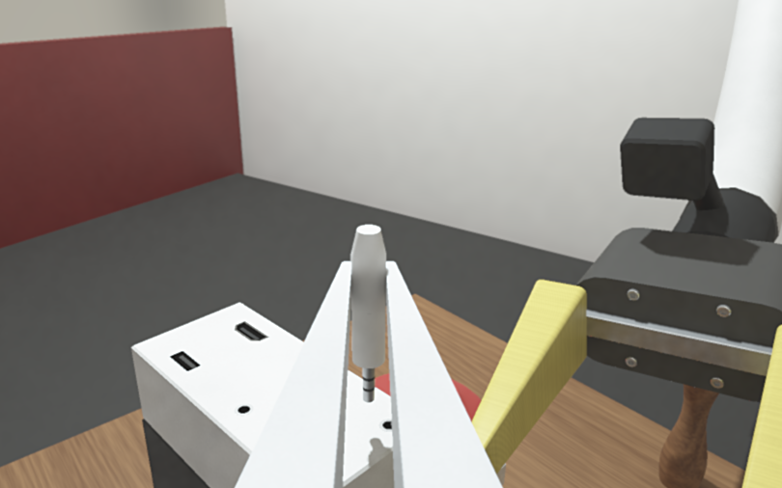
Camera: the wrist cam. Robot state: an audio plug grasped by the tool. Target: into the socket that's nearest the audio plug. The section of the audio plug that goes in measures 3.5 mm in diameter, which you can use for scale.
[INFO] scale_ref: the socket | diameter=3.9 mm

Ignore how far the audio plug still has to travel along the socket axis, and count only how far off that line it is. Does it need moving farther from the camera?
Yes.
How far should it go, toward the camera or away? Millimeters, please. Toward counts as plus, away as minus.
-1.7 mm
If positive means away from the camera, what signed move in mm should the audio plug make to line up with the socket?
+1.7 mm
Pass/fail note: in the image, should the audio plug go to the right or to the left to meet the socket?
To the right
